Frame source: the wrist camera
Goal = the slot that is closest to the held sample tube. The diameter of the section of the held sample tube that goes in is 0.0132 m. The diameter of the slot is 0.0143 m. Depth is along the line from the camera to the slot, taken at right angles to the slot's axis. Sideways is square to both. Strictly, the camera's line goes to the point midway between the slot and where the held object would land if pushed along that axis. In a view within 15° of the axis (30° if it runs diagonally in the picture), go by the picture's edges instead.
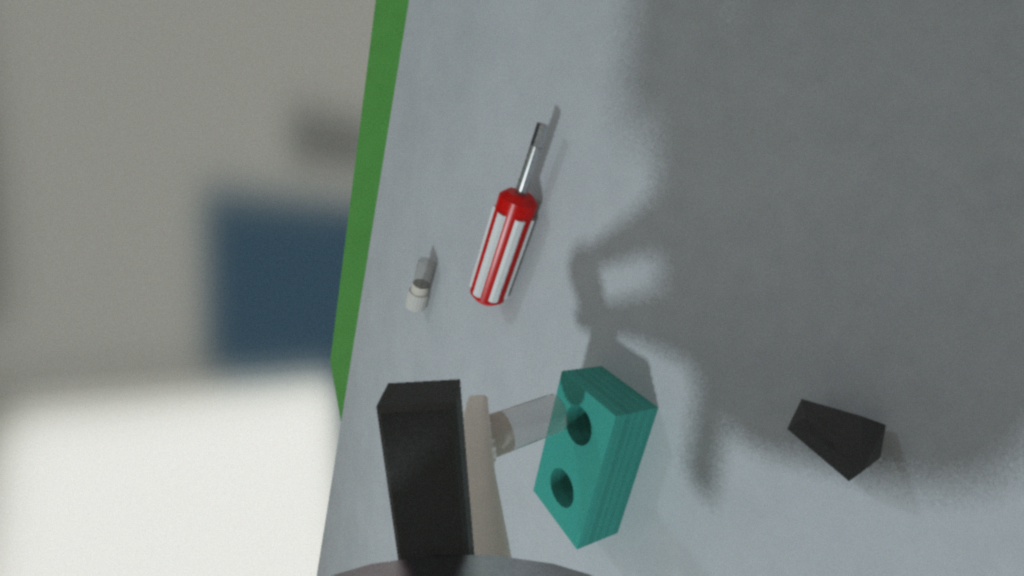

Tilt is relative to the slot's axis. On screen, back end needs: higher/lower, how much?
Higher, 8°
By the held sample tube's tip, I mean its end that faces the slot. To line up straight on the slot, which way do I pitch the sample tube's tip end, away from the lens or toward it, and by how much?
Away from the lens, 6°
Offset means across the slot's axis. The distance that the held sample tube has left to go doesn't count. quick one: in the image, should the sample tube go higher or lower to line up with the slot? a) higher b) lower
b
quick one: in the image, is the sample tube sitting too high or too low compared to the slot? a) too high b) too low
a
